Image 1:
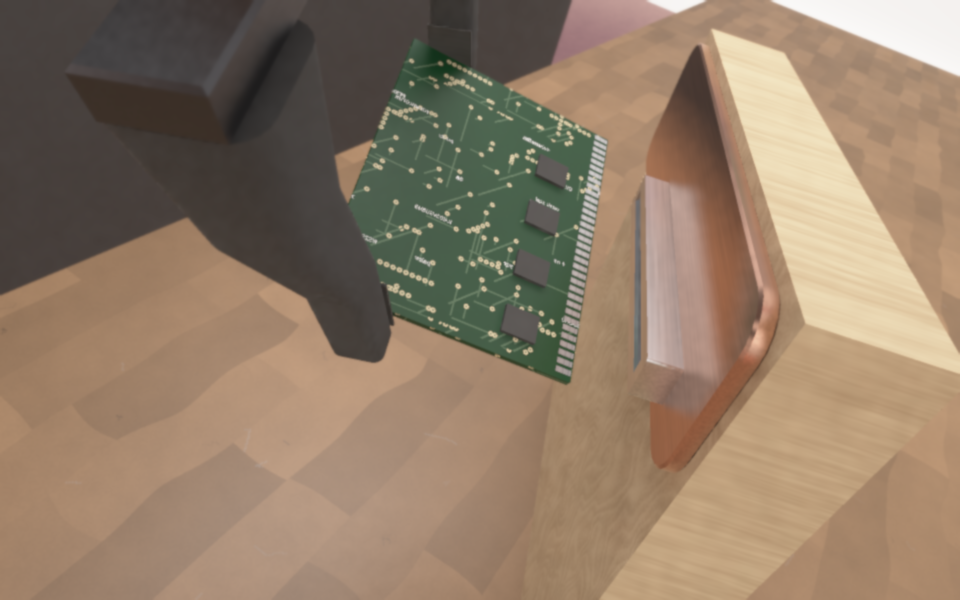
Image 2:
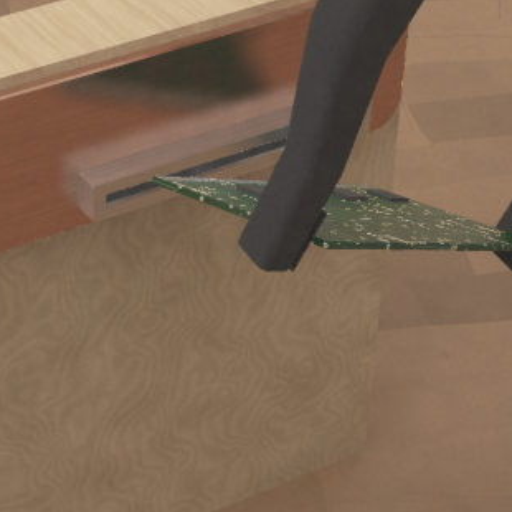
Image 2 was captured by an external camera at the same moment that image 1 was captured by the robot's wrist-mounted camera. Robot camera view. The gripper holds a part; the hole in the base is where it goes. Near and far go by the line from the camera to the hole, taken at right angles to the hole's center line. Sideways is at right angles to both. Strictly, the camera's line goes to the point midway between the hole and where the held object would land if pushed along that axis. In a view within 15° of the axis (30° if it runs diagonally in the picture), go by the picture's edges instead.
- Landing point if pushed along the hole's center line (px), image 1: [637, 265]
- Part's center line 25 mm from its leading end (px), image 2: [341, 211]
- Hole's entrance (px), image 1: [637, 265]
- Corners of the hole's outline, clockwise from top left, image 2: [110, 195], [355, 117], [355, 125], [110, 203]
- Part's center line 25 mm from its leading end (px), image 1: [494, 205]
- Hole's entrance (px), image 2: [236, 159]
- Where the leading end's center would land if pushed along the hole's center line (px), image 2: [236, 159]
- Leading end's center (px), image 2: [264, 183]
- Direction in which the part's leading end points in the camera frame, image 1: [0.89, 0.37, 0.27]
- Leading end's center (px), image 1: [590, 249]
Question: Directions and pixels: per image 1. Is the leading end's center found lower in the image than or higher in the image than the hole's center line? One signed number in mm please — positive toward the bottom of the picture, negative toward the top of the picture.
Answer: 0.1
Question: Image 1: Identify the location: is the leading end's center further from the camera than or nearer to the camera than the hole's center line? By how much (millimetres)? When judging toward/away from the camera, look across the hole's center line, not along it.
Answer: 0.0 mm
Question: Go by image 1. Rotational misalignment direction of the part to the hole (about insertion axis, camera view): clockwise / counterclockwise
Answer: clockwise
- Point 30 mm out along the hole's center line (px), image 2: [310, 223]
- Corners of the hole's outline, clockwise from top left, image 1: [639, 193], [639, 357], [634, 365], [636, 200]
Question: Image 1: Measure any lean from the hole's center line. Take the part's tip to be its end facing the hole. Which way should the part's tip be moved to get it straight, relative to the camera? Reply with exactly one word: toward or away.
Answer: toward
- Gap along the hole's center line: 11.7 mm
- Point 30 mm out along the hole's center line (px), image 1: [515, 224]
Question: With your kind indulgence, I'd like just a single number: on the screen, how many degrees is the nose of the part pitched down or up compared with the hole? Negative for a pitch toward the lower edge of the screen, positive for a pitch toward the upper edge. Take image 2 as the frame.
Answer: -15°
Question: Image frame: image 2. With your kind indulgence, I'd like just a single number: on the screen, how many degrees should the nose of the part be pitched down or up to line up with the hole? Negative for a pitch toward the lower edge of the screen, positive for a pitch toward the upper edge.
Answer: +15°
